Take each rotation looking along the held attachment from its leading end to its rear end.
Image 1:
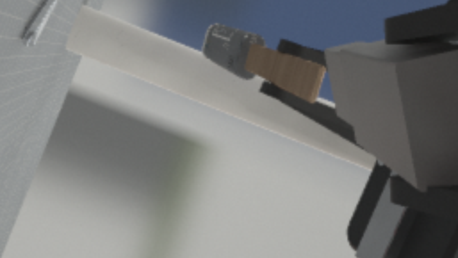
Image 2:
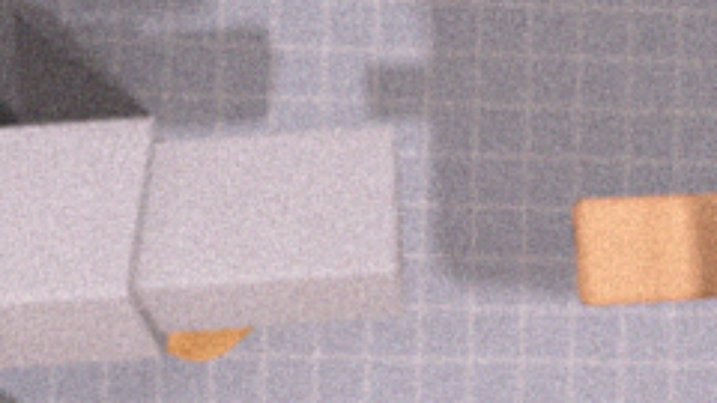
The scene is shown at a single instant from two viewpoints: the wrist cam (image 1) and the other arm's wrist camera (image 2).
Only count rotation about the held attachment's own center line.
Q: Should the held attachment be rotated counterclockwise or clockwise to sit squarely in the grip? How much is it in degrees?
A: counterclockwise, 11°
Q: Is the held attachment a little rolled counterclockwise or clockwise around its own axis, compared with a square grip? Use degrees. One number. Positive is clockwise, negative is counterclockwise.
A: 11
